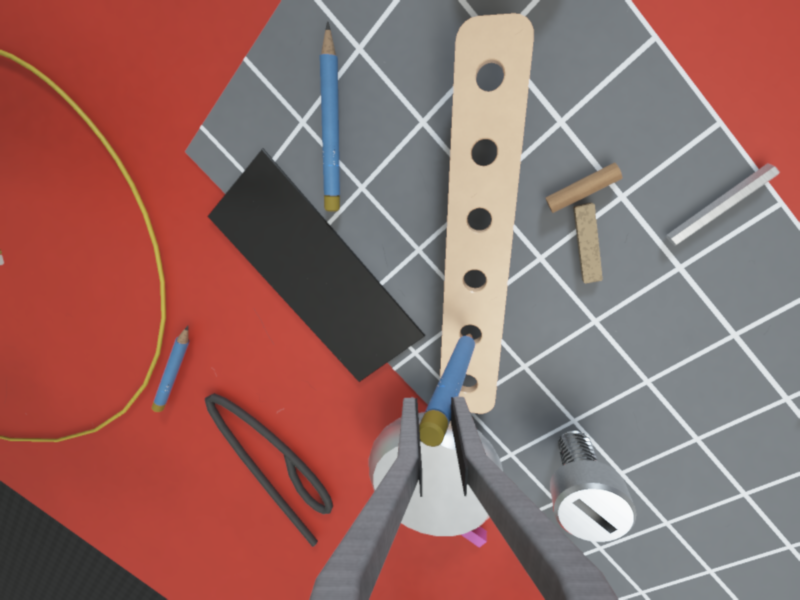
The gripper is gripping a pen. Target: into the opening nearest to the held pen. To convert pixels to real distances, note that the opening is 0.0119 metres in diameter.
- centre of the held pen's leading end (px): [470, 334]
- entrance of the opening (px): [470, 335]
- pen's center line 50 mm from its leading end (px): [453, 377]
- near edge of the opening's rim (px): [471, 324]
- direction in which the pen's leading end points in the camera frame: [0.31, -0.27, 0.91]
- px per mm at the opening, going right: 1.9
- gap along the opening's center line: 1.6 mm
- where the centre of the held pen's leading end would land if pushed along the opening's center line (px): [470, 332]
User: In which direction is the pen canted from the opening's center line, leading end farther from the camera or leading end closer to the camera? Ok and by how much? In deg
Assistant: farther, 3°
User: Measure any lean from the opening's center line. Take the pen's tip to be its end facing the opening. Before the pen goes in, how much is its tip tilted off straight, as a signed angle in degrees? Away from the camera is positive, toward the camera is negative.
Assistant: +3°
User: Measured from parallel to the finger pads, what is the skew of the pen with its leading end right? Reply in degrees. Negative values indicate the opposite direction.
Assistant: +18
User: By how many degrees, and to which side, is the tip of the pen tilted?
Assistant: 5° to the right
